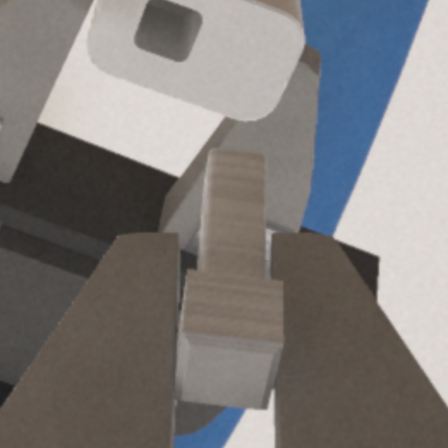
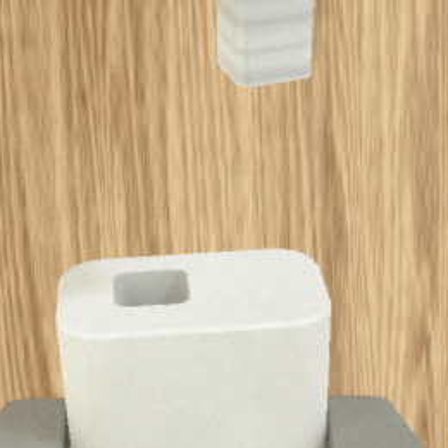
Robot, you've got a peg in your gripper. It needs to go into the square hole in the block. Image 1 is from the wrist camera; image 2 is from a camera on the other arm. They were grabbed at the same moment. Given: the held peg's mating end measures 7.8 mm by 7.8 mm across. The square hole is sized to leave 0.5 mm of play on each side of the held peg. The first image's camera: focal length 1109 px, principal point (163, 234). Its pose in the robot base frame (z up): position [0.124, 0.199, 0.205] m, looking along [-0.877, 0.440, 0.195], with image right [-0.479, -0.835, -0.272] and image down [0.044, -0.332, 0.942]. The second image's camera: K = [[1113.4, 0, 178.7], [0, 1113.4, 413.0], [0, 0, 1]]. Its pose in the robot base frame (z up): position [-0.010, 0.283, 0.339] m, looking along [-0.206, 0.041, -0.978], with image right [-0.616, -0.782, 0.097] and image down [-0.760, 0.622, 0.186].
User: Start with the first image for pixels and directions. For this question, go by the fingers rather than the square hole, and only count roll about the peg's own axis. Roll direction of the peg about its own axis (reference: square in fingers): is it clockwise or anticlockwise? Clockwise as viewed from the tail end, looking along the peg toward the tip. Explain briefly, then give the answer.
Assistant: Across its tip, its midline runs from (205, 170) to (263, 177)
Square in the fingers, that would run from (205, 173) to (263, 174)
So it's rolled about 8° clockwise
=> Clockwise

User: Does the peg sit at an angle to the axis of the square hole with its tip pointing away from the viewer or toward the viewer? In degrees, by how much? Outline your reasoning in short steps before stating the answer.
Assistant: If it were straight, the peg would be seen about 31° from end-on
It's seen about 37° from end-on
Its tail end leans 37 - 31 = 6° away from the viewer, so its tip points toward the viewer
=> 6° toward

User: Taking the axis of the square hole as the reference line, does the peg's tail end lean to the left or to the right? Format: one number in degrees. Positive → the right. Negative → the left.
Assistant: -1

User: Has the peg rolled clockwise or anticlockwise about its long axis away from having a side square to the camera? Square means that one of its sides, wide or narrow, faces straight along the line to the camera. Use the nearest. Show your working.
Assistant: Across its tip, its midline runs from (205, 170) to (263, 177)
Square to the camera, that would run from (205, 172) to (263, 174)
So it's rolled about 6° clockwise
=> Clockwise

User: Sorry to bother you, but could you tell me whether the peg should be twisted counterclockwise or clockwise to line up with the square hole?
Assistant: Clockwise

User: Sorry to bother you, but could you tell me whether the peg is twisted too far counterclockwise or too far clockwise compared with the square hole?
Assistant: Counterclockwise

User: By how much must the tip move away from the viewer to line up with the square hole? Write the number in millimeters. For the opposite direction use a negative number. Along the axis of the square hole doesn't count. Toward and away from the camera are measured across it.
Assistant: -8.5

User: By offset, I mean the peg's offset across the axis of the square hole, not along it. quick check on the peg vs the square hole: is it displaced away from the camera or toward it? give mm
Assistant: away from the camera, 8.5 mm

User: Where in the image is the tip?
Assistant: (234, 173)

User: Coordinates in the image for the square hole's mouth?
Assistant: (168, 30)

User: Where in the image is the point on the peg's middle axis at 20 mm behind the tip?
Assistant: (230, 273)

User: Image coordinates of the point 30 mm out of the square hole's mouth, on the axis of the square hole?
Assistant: (156, 126)

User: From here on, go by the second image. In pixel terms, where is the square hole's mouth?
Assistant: (151, 287)

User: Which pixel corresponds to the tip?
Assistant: (263, 68)

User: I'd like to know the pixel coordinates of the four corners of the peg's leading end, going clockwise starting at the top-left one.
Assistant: (214, 59), (285, 48), (314, 77), (239, 88)

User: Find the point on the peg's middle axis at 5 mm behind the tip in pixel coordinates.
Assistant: (264, 18)

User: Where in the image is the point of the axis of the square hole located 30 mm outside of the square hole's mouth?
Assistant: (134, 26)

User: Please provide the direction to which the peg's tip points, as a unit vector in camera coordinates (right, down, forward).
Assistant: [0.03, 0.77, 0.64]

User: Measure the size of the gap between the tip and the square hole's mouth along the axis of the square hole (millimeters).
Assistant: 26.4

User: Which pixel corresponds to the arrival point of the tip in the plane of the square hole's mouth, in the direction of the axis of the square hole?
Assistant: (263, 300)

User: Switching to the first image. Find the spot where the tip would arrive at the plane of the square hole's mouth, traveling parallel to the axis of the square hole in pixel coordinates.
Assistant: (234, 84)
